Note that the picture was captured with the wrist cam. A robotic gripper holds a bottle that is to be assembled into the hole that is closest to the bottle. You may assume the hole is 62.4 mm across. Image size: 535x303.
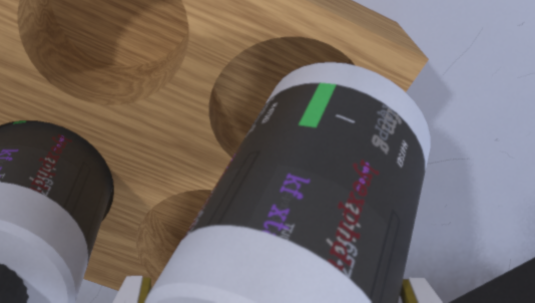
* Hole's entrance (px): [288, 110]
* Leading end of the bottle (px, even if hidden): [345, 127]
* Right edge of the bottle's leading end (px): [424, 129]
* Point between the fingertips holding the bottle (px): [275, 283]
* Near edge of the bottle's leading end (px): [327, 64]
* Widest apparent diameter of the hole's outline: 160 px
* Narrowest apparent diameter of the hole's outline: 139 px
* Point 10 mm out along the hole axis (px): [291, 124]
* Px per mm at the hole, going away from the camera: 2.2
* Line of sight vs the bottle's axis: 43°
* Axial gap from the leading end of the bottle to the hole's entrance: 14.3 mm
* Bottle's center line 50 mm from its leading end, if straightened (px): [382, 221]
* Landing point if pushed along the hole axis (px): [338, 107]
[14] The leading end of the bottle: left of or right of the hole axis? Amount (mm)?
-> Right, 18.8 mm
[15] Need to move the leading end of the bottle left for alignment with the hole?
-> Yes
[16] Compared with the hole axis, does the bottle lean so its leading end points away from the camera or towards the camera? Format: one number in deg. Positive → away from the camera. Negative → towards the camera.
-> -4
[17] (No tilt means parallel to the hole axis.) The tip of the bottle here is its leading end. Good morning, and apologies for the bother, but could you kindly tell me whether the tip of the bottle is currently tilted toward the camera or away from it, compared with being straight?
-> Toward
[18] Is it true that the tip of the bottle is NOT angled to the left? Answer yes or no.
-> yes
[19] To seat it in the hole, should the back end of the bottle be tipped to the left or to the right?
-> right
